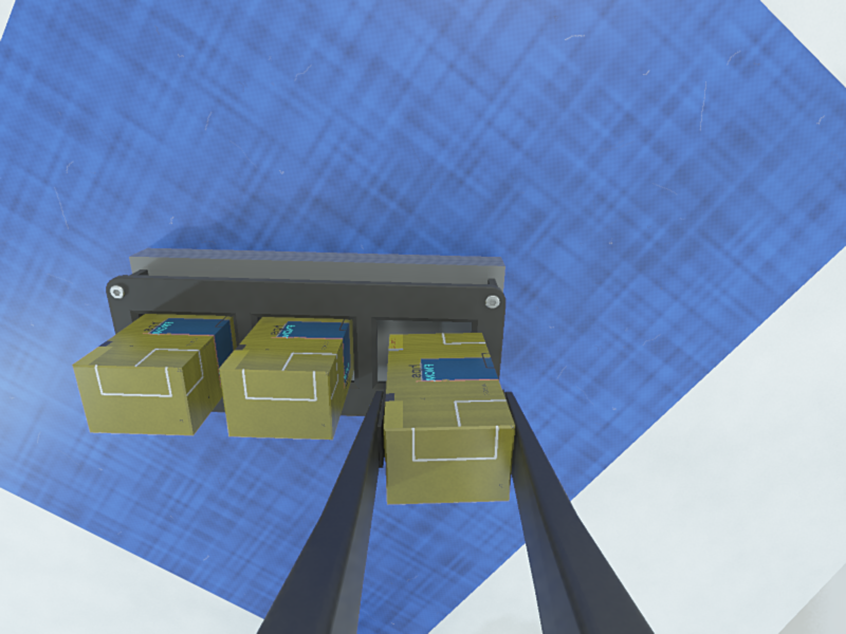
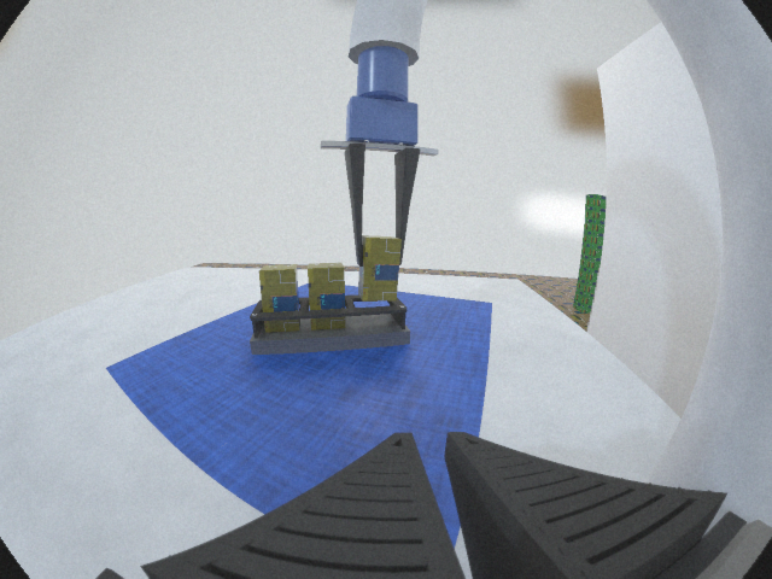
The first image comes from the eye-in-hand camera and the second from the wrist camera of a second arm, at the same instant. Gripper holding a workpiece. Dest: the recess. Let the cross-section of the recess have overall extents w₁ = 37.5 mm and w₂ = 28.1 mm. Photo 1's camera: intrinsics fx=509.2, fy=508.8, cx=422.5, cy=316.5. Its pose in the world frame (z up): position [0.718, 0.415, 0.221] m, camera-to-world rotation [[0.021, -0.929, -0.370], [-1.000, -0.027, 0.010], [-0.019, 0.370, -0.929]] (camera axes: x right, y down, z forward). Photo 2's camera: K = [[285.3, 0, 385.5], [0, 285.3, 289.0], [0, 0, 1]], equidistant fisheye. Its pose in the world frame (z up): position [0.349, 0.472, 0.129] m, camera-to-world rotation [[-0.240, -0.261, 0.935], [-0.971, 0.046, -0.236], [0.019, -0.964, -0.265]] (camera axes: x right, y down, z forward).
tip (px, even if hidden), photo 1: x=435, y=363
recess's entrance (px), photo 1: x=423, y=355
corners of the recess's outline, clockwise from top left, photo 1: x=376, y=321, x=472, y=324, x=468, y=387, x=377, y=385
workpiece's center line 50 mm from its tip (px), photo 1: x=445, y=439
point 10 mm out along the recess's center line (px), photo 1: x=423, y=367
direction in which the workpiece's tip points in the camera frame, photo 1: [-0.04, -0.37, 0.93]
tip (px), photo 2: x=376, y=297
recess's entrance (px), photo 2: x=371, y=301
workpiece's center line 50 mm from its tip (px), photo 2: x=379, y=250
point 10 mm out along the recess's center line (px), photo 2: x=372, y=292
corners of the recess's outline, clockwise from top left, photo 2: x=352, y=298, x=386, y=297, x=392, y=304, x=356, y=307
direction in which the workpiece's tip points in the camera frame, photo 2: [-0.07, 0.96, 0.25]
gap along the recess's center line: 0.46 cm
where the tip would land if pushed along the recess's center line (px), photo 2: x=376, y=301
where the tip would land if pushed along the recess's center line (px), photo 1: x=435, y=357
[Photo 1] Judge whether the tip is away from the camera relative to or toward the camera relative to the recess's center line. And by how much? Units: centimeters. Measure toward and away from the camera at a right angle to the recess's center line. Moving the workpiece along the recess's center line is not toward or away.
away, 0.10 cm
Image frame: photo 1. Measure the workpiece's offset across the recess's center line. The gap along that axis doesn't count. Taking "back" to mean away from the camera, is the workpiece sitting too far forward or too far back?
too far back
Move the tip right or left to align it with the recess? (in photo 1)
left
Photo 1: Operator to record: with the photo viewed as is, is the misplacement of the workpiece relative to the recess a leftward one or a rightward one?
Rightward
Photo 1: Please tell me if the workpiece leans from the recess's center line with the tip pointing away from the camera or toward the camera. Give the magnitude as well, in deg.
0°
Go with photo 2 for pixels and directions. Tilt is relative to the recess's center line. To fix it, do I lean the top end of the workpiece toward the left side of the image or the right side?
Left side
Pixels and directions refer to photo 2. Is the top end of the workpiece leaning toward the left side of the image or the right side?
Right side
